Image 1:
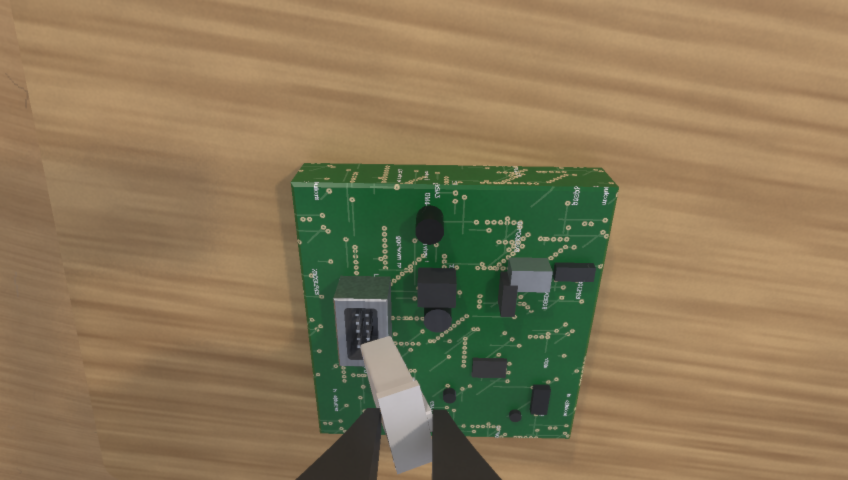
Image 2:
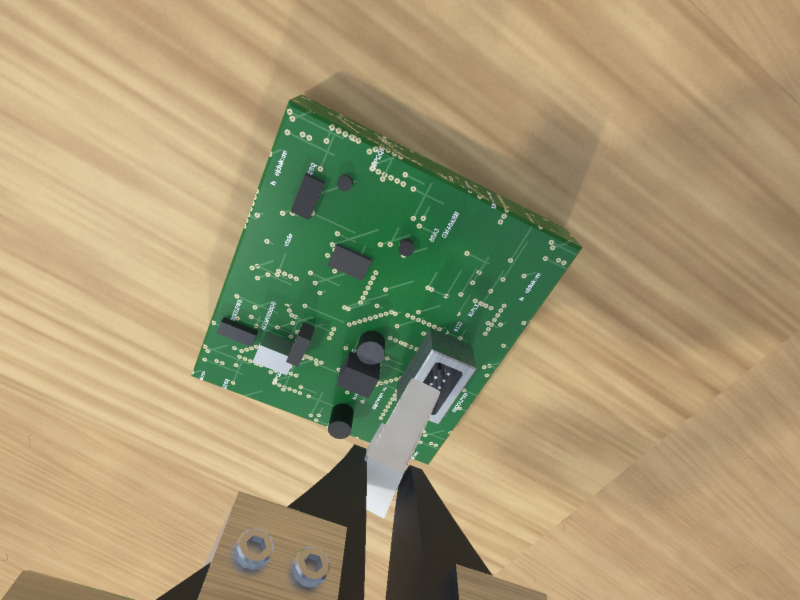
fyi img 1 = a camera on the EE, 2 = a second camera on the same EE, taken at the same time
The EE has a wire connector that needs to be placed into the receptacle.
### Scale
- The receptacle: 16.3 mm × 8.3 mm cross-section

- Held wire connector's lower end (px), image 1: (382, 368)
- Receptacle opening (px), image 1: (362, 334)
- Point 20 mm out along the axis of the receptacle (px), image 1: (350, 391)
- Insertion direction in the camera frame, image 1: [0.02, -0.46, 0.89]
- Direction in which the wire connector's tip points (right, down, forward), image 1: [-0.27, -0.23, 0.93]
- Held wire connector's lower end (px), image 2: (418, 404)
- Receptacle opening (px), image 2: (435, 389)
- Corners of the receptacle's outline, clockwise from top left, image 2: (436, 361), (464, 372), (435, 416), (408, 405)
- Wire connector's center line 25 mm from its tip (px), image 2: (376, 486)
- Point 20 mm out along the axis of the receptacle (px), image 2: (439, 443)
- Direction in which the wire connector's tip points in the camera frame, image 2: [0.37, -0.50, 0.79]
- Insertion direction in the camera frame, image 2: [0.02, -0.46, 0.89]
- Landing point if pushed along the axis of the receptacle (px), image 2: (417, 377)
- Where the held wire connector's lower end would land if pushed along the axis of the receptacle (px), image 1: (386, 339)

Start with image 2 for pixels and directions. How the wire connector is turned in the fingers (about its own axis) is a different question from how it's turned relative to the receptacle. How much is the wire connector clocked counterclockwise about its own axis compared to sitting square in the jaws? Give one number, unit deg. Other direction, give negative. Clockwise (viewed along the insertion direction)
12

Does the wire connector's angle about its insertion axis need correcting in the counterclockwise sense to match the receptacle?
No.

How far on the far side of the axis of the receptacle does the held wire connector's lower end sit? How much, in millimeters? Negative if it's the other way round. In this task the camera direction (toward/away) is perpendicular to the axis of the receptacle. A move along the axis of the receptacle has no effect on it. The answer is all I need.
-4.2

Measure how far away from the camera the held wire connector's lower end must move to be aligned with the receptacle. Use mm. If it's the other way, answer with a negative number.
4.2

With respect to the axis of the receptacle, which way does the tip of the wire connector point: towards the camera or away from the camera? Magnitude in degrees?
Towards, 3°
